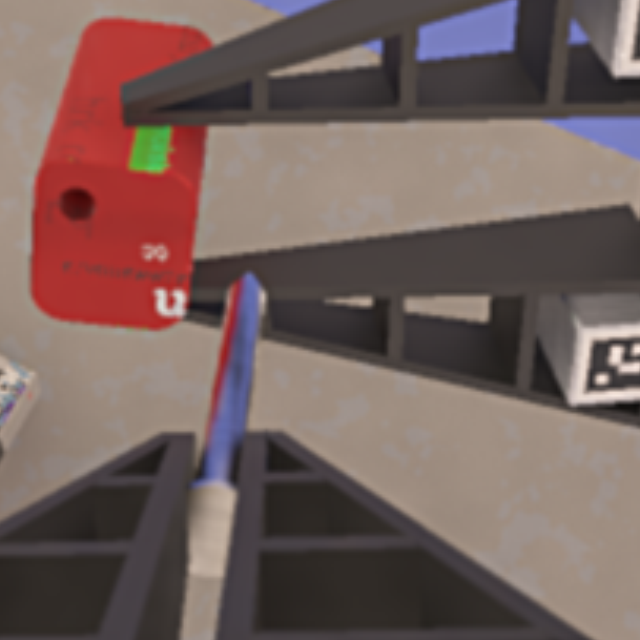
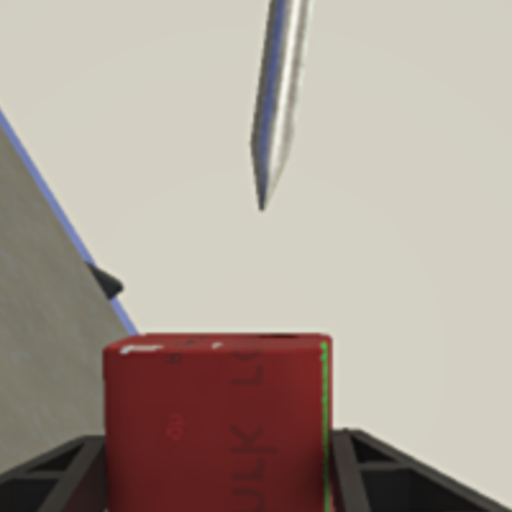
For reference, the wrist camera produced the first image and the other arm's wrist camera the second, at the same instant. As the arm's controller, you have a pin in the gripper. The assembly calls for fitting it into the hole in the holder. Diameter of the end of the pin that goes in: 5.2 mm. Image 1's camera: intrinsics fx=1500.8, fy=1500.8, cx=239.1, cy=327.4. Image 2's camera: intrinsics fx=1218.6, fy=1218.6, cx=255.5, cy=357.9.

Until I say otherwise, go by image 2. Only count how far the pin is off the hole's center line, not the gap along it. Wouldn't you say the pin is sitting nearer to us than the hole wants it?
Yes

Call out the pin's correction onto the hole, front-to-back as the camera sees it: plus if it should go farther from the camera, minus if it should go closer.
+27.9 mm

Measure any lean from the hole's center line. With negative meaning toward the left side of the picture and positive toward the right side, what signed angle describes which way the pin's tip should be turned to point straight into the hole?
+8.7°

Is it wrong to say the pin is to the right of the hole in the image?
Yes

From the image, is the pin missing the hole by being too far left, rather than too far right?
Yes

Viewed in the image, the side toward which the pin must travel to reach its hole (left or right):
Right
